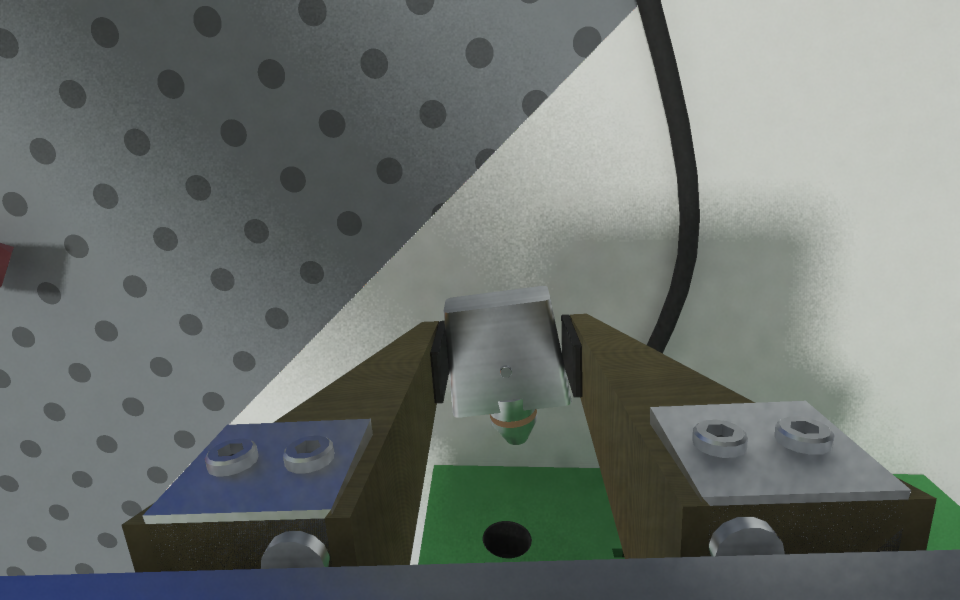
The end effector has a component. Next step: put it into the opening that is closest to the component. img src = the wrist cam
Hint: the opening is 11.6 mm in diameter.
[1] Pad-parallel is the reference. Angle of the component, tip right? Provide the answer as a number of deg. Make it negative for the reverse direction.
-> 5
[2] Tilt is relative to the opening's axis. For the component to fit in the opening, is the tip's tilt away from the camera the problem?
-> Yes
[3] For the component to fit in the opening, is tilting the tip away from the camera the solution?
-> No
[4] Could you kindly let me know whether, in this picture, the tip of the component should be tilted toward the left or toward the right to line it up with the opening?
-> The tip should be tilted toward the left.
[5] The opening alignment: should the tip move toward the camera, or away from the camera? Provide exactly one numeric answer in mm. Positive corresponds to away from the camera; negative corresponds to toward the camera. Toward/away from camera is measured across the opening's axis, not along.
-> -2.2
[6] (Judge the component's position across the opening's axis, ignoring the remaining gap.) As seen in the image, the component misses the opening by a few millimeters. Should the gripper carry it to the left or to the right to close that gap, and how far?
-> To the left, 1.7 mm
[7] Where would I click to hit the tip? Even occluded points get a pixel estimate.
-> x=517, y=438
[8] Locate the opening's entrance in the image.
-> x=507, y=538
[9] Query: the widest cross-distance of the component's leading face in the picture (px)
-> 22 px
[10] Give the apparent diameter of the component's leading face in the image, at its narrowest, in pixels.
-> 14 px
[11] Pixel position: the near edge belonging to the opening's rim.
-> x=506, y=557
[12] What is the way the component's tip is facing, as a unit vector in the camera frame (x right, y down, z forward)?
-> [0.15, 0.91, 0.39]
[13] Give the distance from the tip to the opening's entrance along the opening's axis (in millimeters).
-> 28.2 mm
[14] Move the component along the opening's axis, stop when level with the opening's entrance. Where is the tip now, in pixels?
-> x=513, y=532
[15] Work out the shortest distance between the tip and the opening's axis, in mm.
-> 2.8 mm
